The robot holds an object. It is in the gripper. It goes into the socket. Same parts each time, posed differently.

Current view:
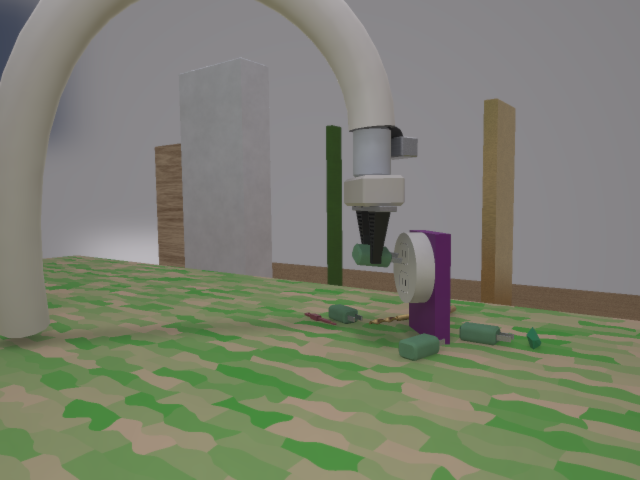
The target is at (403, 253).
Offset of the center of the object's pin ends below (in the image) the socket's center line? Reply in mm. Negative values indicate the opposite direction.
5.3

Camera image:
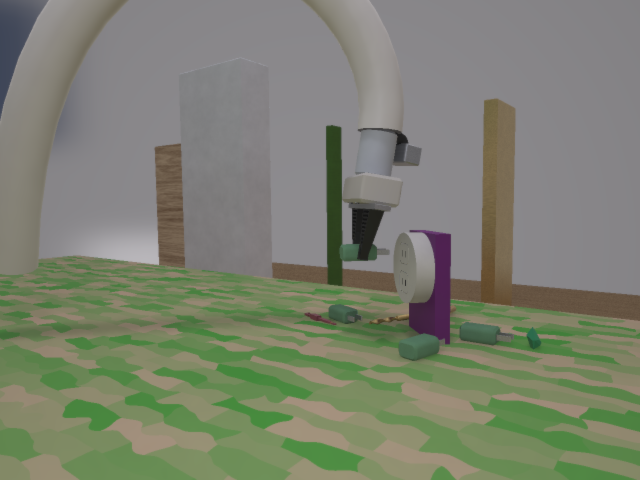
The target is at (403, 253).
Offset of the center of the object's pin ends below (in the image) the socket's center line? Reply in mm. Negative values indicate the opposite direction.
-3.2

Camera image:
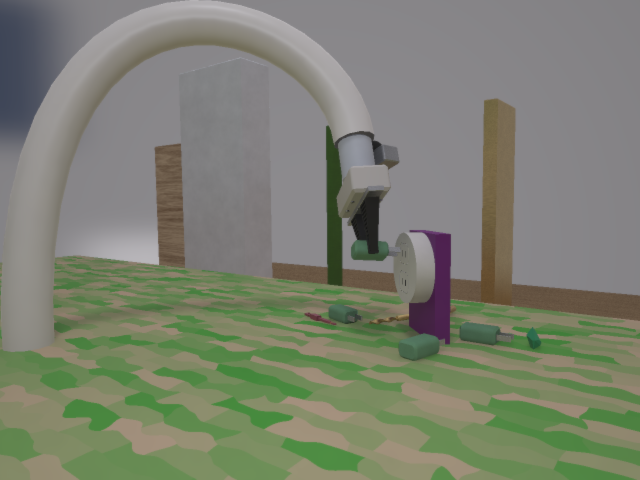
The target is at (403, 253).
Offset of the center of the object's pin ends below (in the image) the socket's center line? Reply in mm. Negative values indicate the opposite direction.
-2.4

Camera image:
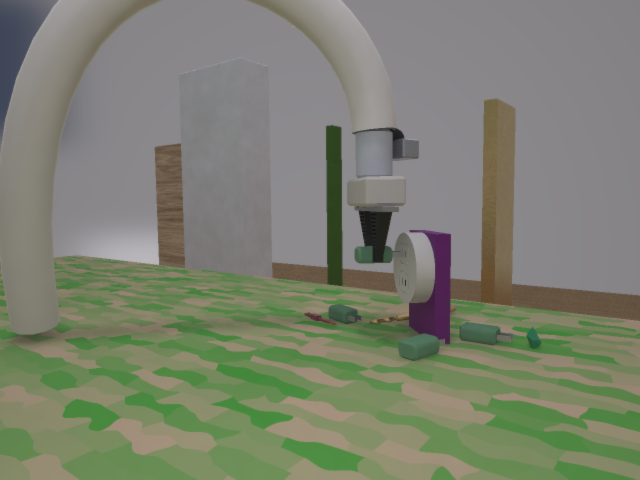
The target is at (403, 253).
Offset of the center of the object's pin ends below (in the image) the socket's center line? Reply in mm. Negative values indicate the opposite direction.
0.0

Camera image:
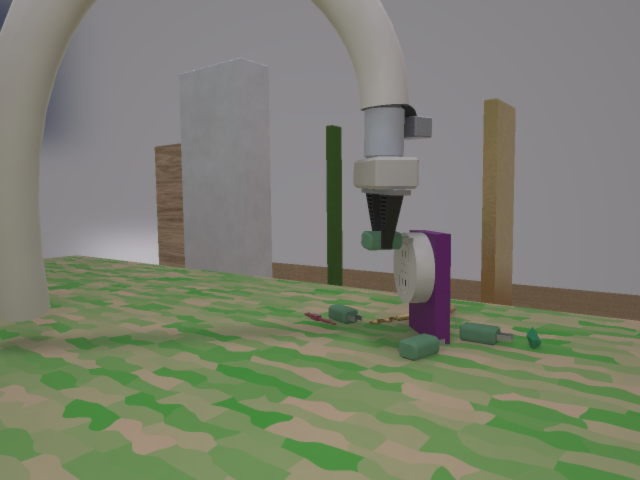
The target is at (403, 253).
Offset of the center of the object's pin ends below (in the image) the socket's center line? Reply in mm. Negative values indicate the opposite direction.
-16.8

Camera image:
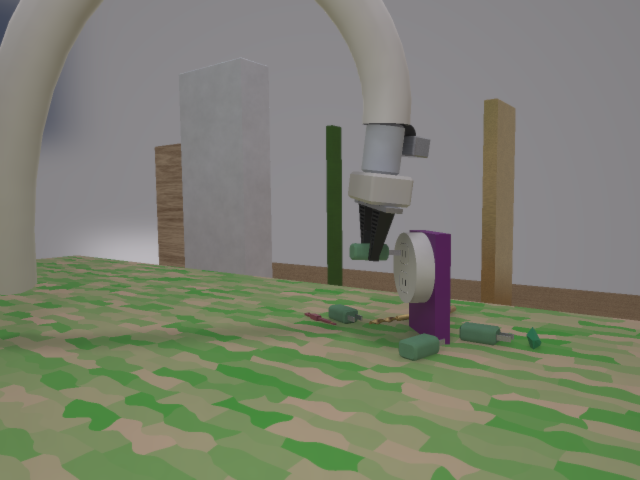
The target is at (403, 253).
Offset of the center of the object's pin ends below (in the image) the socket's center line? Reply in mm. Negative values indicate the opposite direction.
-1.4

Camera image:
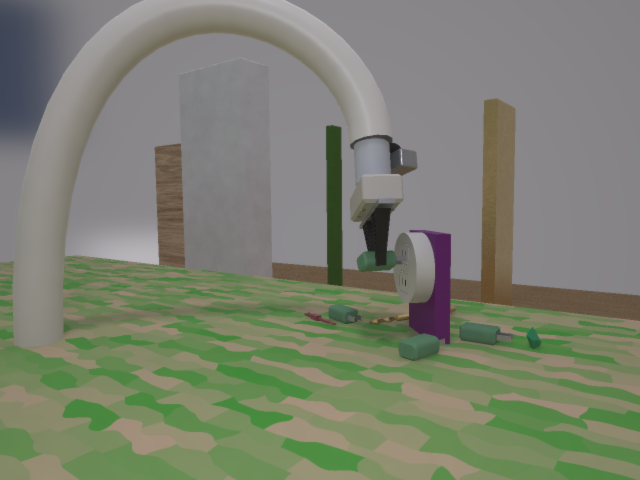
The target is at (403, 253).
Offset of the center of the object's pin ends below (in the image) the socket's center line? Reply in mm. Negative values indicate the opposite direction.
7.5

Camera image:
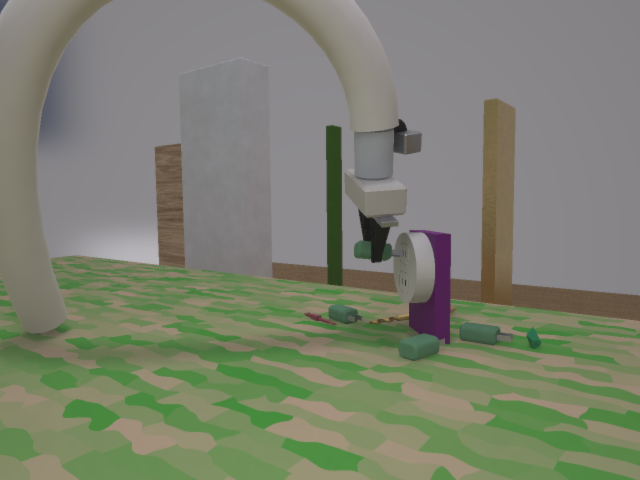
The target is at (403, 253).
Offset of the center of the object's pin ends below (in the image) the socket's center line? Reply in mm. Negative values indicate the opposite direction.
0.1
